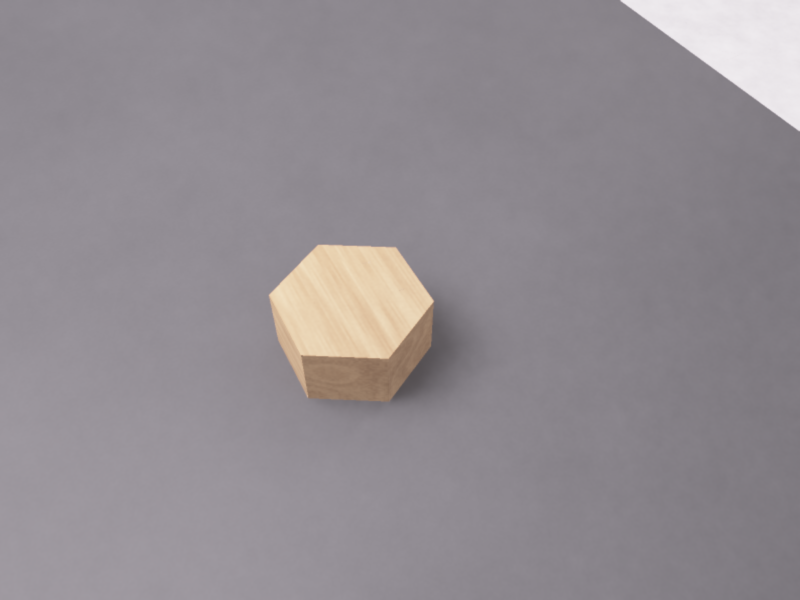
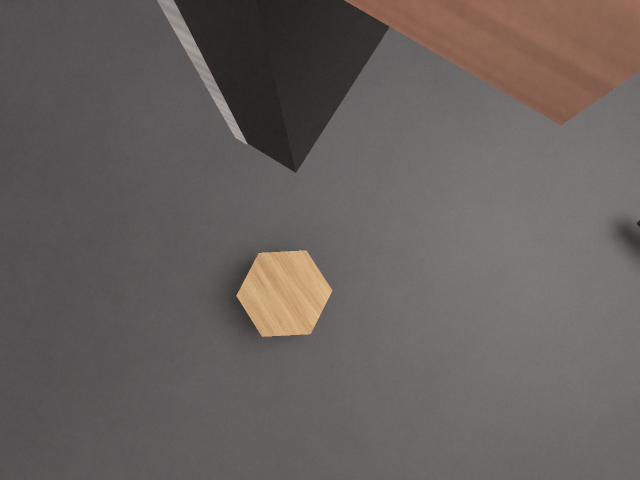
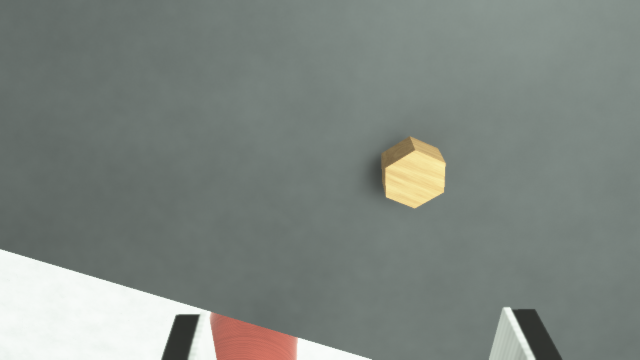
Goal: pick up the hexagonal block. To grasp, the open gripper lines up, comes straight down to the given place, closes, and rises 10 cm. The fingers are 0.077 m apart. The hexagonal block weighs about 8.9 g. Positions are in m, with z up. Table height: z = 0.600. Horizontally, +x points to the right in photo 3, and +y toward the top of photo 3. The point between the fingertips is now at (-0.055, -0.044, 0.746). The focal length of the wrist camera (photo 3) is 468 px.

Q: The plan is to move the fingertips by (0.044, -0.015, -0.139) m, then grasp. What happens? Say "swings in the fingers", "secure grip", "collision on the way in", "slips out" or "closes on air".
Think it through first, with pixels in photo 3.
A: Open fingertips: (344, 151) and (485, 149)
Their height above the table: 0.006 m
Way in: clear.
The fingers overlap it by 0.010 m from their tips.
Width at the pads: 0.031 m
Once gripped, the pads press on it head-on.
Weight: about 8.9 g
Center of mass: (412, 172), 0.010 m horizontally from the middle of where it's gripped
The pads can hold that.
Answer: secure grip
